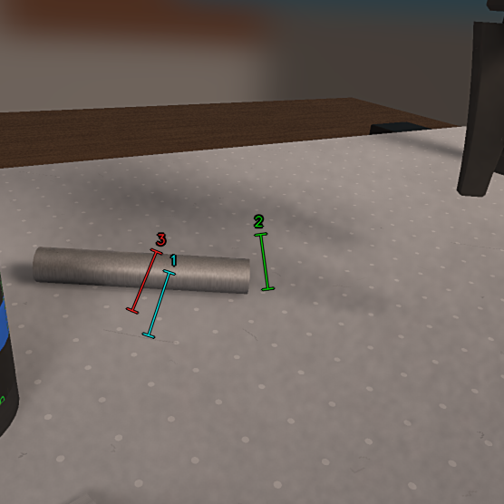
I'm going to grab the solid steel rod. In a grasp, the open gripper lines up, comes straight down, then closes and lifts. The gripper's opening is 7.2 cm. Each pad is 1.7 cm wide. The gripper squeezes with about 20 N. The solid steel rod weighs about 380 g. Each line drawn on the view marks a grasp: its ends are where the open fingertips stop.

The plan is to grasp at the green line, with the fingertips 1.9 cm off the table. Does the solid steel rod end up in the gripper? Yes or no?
No
